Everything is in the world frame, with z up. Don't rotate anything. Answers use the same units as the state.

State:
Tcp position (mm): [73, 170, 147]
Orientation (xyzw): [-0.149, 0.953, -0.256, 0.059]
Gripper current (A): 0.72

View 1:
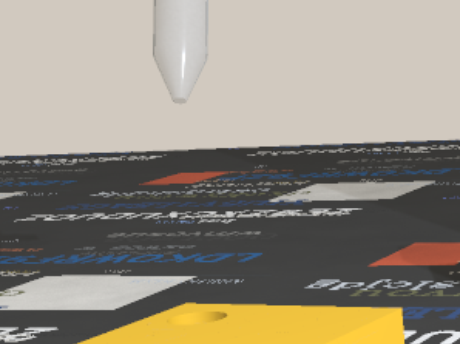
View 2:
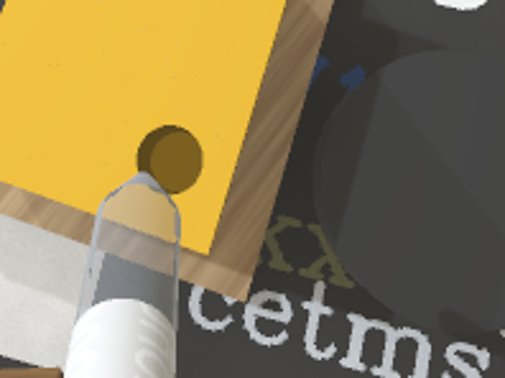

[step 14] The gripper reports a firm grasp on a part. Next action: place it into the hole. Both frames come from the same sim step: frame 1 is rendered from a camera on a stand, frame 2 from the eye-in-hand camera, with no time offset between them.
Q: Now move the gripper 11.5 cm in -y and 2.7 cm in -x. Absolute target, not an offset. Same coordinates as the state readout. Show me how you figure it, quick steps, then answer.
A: Now at [73, 170, 147]
Move by [-27, -115, 0]
x: 73 - 27 = 46
y: 170 - 115 = 55
z: 147 + 0 = 147
Final answer: [46, 55, 147]
